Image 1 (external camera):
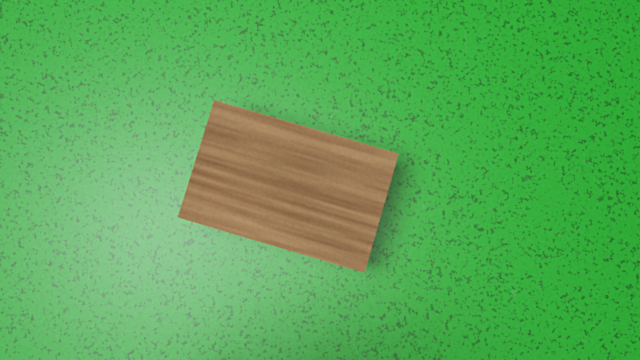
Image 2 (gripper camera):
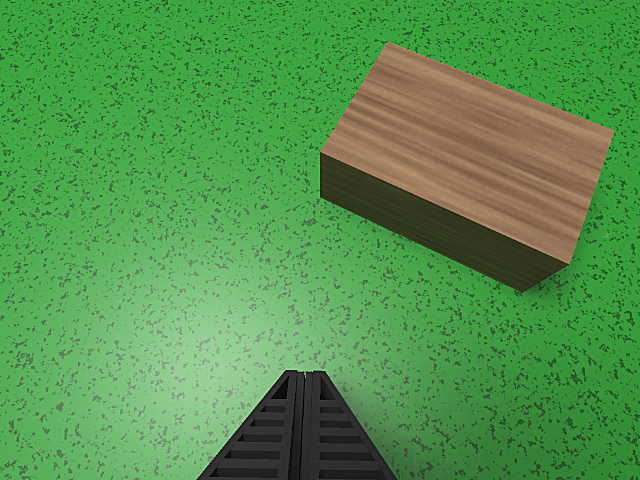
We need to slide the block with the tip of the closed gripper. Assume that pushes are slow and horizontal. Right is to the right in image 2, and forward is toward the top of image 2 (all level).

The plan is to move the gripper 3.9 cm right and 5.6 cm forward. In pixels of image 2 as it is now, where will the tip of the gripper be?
[435, 193]

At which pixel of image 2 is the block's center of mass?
[454, 166]

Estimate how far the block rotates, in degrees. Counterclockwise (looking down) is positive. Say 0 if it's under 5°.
0
